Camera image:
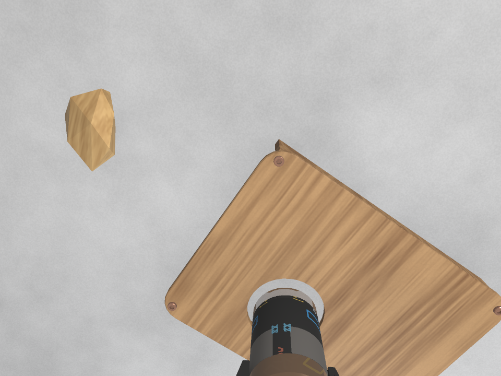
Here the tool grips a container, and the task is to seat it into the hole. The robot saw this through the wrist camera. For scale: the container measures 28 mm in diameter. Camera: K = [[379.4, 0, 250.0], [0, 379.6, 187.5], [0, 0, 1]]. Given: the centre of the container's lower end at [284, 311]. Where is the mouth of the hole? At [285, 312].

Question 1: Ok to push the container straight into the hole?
Yes. It's lined up and straight, so push it straight in.

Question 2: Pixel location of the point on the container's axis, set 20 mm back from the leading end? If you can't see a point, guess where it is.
[286, 344]

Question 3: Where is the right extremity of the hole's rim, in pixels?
[324, 310]

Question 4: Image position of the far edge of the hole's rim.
[287, 343]

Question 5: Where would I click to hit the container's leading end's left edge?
[257, 312]

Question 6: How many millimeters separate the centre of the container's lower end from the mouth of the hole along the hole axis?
1.4 mm

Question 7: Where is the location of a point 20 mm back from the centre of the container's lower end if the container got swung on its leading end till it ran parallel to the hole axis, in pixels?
[286, 344]

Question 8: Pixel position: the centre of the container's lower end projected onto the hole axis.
[285, 314]

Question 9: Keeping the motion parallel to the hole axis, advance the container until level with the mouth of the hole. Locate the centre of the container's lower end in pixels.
[284, 309]
